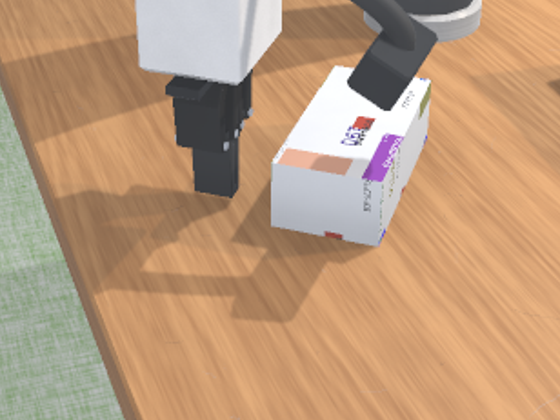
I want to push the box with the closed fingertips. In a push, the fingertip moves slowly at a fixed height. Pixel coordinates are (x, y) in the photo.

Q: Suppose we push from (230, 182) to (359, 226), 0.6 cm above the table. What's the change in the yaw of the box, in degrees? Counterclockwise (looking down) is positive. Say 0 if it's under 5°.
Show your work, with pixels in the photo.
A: In the photo, it goes mostly right.
The center of mass is at (354, 149). Projected to the push's height, it's at (354, 170).
The push's line passes below the center of mass.
Pushing right, below the center of mass, turns it counterclockwise.
Answer: 43
